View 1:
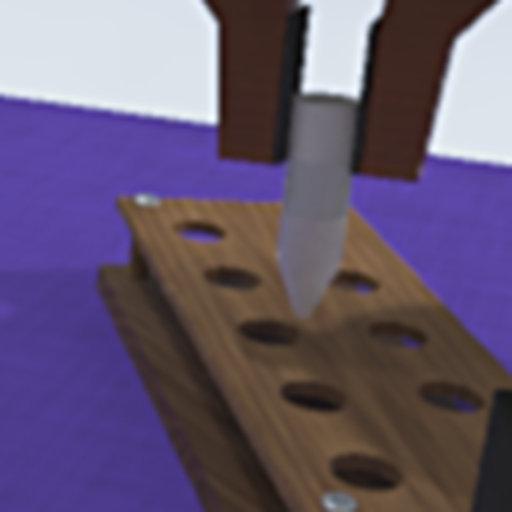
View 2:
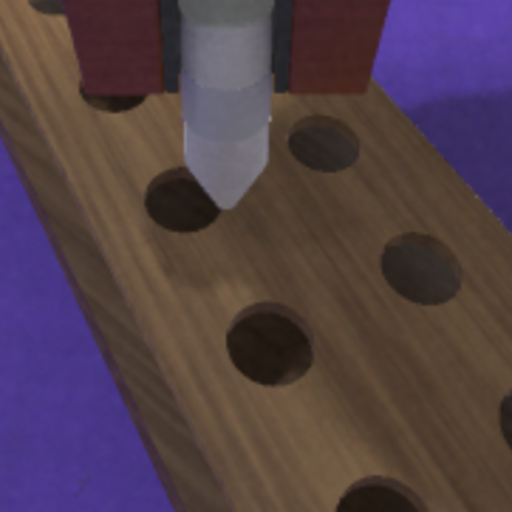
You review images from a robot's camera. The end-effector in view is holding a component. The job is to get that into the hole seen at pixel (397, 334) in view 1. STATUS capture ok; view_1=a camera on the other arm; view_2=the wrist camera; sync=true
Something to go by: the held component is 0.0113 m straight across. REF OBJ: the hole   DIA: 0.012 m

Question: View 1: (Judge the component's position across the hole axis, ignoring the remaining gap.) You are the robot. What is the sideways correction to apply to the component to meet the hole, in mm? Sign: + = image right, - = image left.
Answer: +17.7 mm
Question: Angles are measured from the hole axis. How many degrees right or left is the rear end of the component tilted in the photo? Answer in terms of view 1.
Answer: 5° left.
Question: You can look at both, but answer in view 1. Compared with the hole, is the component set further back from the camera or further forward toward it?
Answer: Further forward
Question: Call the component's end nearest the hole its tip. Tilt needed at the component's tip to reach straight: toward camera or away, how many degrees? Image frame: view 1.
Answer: Away, 3°
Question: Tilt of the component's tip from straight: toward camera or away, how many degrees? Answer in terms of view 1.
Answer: Toward, 3°
